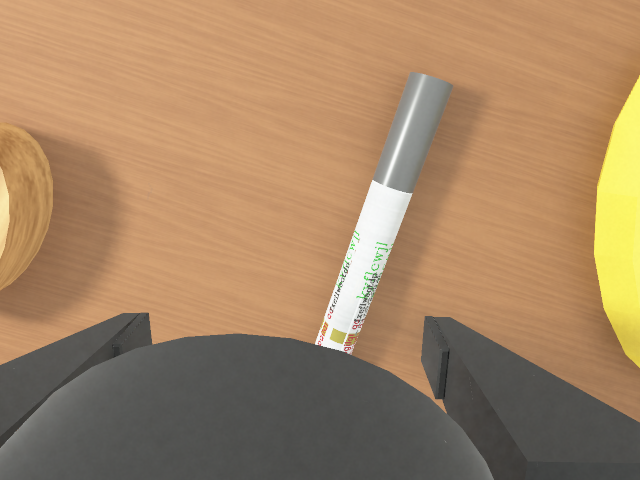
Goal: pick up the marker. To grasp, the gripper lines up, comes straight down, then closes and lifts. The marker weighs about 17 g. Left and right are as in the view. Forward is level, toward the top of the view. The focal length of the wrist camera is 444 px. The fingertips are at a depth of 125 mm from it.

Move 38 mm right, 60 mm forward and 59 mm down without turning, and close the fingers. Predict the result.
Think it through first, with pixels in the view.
Open fingertips: [297, 109] and [504, 111]
Their height above the table: 6 mm
Way in: clear.
The fingers overlap it by 10 mm from their tips.
Width at the pads: 19 mm
Once gripped, the pads press on it head-on.
Weight: about 17 g
Center of mass: [366, 256], 59 mm horizontally from the middle of where it's gripped
The pads can hold that.
Answer: It's held firmly, and lifts cleanly.

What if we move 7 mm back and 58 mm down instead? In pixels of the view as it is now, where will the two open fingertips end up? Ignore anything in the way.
[206, 280] and [391, 282]

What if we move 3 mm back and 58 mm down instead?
[205, 272] and [392, 274]
